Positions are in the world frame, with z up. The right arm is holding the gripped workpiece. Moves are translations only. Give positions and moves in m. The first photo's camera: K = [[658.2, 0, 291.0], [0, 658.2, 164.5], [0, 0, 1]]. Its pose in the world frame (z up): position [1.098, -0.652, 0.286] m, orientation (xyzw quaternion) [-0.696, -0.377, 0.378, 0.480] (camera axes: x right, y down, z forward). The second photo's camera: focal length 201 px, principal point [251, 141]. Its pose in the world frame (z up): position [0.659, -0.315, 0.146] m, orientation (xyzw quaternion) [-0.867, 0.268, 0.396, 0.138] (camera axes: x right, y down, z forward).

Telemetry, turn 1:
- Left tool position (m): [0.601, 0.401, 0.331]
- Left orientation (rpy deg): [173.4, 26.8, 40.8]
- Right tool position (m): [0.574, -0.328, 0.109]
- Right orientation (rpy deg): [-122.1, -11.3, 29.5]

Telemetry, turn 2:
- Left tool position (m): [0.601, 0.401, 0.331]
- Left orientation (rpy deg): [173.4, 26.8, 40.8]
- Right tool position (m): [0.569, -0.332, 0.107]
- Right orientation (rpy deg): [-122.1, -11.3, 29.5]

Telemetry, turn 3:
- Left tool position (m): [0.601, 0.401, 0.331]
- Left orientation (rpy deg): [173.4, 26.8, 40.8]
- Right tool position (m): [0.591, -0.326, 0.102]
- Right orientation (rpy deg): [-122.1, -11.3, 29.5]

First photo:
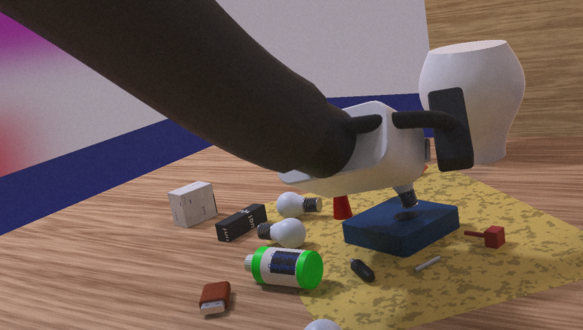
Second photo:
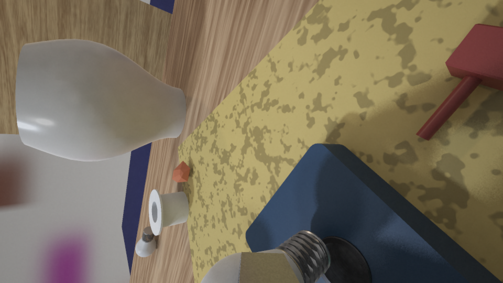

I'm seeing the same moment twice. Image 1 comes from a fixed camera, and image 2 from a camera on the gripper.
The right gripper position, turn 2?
[0.569, -0.332, 0.107]
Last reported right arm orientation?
[-122.1, -11.3, 29.5]
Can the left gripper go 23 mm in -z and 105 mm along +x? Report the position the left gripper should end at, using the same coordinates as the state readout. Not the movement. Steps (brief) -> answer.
Now at [0.601, 0.401, 0.331]
Move by [0.105, 0.000, -0.023]
x: 0.601 + 0.105 = 0.706
y: 0.401 + 0.000 = 0.401
z: 0.331 - 0.023 = 0.308
So: [0.706, 0.401, 0.308]
